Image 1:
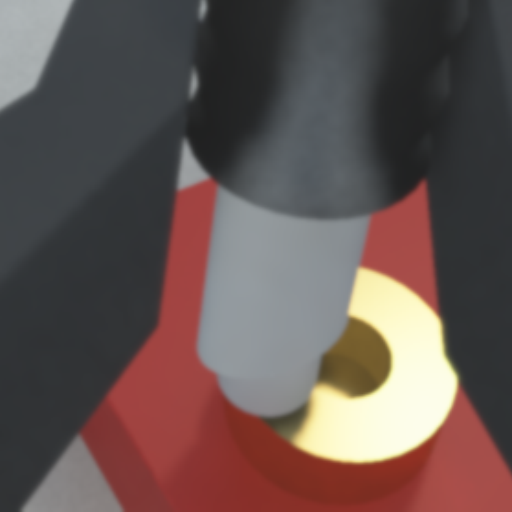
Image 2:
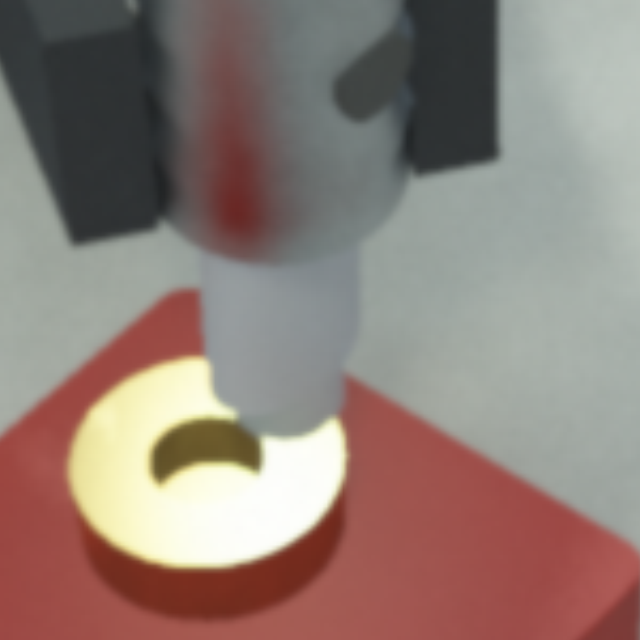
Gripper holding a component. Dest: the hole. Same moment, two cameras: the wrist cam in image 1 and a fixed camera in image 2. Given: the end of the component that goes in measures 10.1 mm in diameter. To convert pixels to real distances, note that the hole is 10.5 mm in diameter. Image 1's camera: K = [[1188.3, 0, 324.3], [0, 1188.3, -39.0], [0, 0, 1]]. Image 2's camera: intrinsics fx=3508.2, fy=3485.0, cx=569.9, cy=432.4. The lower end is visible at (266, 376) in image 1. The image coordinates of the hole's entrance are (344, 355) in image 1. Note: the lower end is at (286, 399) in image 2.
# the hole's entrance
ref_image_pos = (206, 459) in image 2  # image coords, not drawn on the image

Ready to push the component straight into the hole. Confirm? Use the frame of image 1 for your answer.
No. Swing the component's back end 4° to the near side, pivoting on its lower end. Shift the component 7 mm right and 6 mm to the far side. Then guide it straight in.
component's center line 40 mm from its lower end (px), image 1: (322, 55)
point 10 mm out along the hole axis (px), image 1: (361, 293)
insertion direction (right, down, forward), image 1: [-0.16, 0.80, 0.58]
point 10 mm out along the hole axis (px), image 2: (198, 383)
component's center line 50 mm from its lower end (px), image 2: (270, 8)
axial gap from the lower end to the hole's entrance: 1 mm
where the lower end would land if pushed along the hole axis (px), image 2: (287, 406)
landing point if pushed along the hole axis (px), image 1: (265, 381)
